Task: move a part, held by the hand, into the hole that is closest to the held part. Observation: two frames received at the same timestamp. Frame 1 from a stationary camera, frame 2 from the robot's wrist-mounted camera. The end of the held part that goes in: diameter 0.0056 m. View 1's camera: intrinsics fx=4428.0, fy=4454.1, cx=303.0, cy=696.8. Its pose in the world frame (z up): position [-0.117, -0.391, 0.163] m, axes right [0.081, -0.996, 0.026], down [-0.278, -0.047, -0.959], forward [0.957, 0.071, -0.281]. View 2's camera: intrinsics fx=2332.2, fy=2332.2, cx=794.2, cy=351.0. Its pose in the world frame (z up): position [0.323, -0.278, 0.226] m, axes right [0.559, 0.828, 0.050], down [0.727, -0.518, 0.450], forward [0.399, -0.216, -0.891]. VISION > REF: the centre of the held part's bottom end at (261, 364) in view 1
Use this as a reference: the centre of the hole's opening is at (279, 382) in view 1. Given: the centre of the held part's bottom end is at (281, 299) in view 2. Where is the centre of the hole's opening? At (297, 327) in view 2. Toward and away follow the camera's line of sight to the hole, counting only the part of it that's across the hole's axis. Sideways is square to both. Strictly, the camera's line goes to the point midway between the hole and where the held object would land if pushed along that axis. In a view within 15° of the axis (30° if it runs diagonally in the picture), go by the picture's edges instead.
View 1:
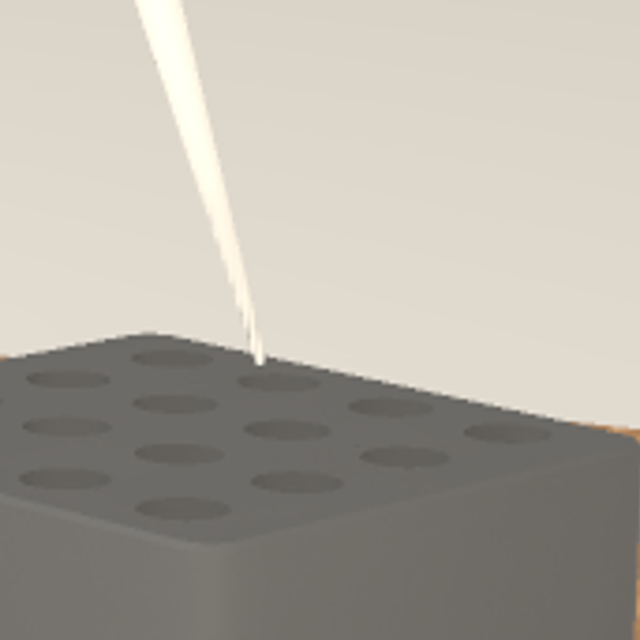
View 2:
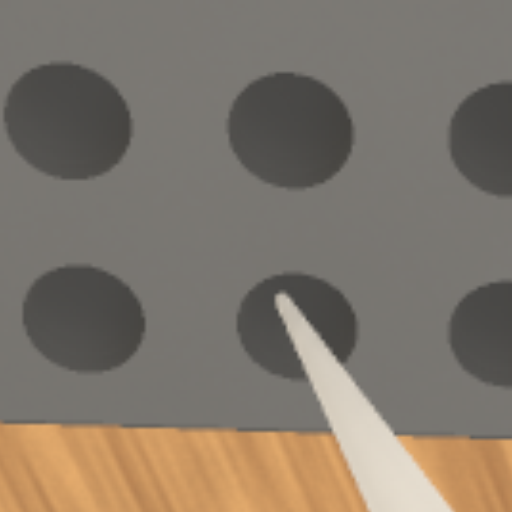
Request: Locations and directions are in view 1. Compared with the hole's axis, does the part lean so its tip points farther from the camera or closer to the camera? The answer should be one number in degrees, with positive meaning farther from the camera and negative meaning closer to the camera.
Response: -12
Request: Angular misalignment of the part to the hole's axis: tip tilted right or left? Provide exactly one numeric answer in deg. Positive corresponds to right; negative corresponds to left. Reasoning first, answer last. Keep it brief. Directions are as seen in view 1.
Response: Tip at (261, 364)
30 mm back along its center line: (188, 105)
If it were straight, that would be at (267, 97)
The difference has a component of 80.1 px left
At about 8.96 px/mm, that's 80.1 / 8.96 = 8.9 mm
Its rear end leans asin(8.9 / 30) = 17° that way, so its tip points right
Answer: 17
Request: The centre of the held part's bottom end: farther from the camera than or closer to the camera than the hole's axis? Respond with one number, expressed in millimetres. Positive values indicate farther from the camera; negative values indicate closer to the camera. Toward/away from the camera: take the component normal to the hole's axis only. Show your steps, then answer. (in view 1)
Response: View 1: tip at (261, 364), hole at (279, 382)
View 2: tip at (281, 299), hole at (297, 327)
Let g be the gap along the axis, d the offset away from view 1's camera, and s the offset to the right in view 1
s ≈ -2.0 mm
In view 1 it looks 2.0 mm out along the axis: 0.98 g + 0.21 d = 2.0
In view 2 it looks -1.8 mm across the axis (right is positive): 0.86 d - 0.5 s = -1.8
Solving: g = 2.7 mm, d = -3.3 mm
Answer: -3.3
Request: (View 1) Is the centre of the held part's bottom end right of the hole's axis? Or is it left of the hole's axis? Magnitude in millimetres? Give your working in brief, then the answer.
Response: Tip at (261, 364), hole at (279, 382)
Gap along the axis ≈ 2.8 mm
Pushed straight in, it lands at (261, 388)
Its miss has a component of 18.0 px left
Scale that way ≈ 8.82 px/mm
Offset = 18.0 / 8.82 = 2.0 mm
Answer: left, 2.0 mm
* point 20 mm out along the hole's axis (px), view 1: (283, 207)
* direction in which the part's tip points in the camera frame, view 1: [0.27, 0.96, 0.08]
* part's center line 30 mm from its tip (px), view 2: (376, 458)
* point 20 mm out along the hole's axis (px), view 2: (259, 447)
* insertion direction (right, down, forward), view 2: [-0.05, -0.45, 0.89]
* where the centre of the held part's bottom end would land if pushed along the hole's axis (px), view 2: (286, 284)
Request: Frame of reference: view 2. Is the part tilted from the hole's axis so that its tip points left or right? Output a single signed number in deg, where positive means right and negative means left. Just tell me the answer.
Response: -18
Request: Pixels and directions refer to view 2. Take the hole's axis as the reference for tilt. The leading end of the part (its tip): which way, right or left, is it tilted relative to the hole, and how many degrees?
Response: Left, 18°
